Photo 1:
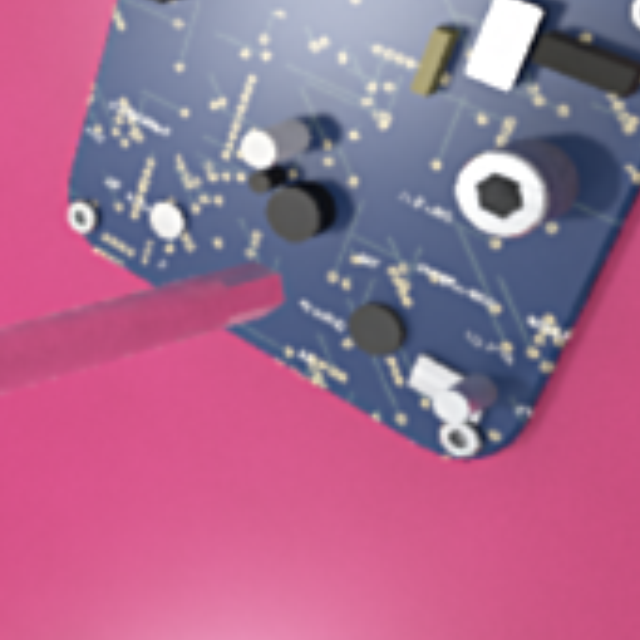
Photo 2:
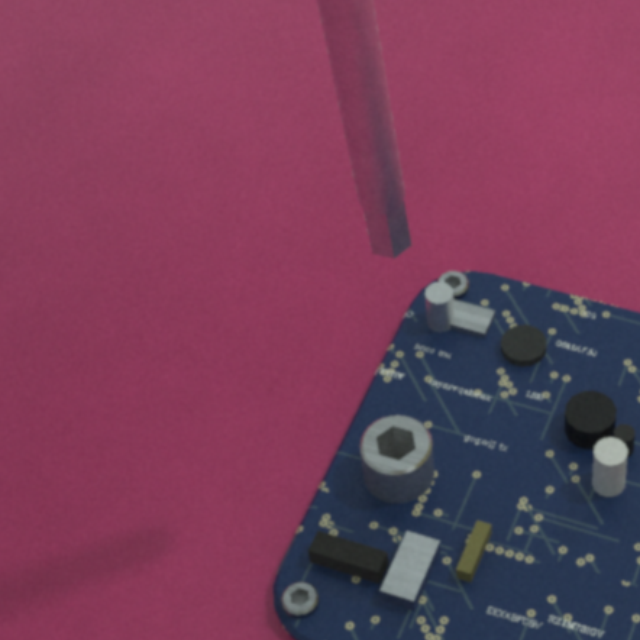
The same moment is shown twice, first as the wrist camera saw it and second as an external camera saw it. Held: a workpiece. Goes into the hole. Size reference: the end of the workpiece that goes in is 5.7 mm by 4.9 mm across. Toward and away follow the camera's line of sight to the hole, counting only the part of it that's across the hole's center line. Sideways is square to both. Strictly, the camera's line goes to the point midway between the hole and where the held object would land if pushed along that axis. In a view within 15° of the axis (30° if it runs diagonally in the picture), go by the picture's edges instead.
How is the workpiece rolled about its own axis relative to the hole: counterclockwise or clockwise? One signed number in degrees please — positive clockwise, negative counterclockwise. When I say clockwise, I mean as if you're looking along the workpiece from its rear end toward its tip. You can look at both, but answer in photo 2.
-2
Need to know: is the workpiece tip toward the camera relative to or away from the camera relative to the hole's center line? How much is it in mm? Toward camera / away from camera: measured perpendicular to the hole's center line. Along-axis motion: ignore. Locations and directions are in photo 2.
Toward, 1.0 mm
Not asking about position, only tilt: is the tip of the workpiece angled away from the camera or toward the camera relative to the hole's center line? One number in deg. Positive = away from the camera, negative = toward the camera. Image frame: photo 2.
7
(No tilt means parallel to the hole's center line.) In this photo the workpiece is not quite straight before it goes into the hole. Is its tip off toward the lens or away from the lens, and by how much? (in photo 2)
Away from the lens, 7°
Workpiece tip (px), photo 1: (261, 288)
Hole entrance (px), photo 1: (499, 195)
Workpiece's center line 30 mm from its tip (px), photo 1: (82, 337)
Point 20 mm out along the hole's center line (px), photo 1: (407, 238)
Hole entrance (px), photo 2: (395, 442)
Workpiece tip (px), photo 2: (390, 241)
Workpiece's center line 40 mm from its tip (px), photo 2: (350, 27)
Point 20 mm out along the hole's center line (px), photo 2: (387, 358)
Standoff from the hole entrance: 44.6 mm
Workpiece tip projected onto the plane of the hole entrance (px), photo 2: (409, 447)
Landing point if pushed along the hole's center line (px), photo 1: (481, 187)
